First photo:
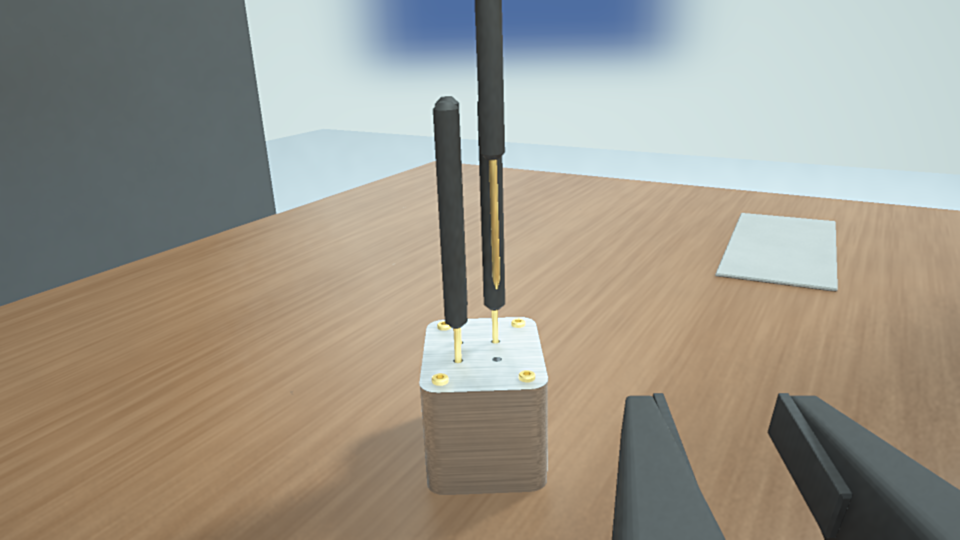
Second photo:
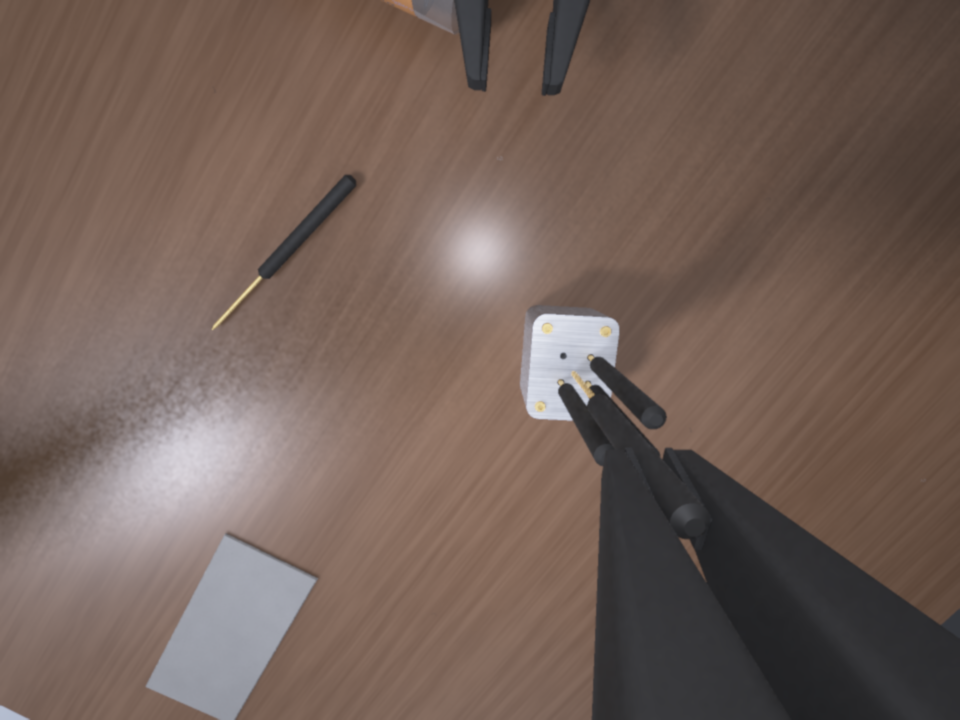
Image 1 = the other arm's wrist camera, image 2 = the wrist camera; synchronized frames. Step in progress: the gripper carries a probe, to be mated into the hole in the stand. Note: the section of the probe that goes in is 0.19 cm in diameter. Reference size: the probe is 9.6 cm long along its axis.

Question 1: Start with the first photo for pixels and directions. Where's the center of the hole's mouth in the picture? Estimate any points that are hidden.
x=497, y=359
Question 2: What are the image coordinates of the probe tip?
x=496, y=288
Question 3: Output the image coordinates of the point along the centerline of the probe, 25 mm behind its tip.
x=493, y=199
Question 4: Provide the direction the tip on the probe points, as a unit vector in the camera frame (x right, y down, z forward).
[0.04, 0.93, 0.36]
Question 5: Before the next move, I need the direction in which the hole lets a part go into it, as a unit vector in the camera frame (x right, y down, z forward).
[0.03, 0.93, 0.36]
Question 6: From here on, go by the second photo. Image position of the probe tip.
x=572, y=371
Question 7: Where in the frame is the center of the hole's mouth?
x=563, y=355
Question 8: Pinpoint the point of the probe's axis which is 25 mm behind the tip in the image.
x=588, y=392
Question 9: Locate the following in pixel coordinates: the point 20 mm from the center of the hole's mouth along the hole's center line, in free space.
x=573, y=368
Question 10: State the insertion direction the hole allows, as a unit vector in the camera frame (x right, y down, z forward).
[0.00, -0.23, 0.97]
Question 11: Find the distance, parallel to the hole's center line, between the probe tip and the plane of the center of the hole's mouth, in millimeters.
21 mm
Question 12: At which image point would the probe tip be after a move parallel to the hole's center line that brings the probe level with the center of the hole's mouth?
x=562, y=358
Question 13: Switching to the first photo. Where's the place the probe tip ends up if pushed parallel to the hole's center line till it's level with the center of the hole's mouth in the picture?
x=498, y=357
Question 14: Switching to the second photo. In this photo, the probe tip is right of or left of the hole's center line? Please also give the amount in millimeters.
0 mm
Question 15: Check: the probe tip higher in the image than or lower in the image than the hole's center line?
Lower
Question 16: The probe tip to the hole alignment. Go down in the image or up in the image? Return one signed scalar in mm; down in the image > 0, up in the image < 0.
-1
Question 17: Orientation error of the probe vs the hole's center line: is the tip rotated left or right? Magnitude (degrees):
0.2° left
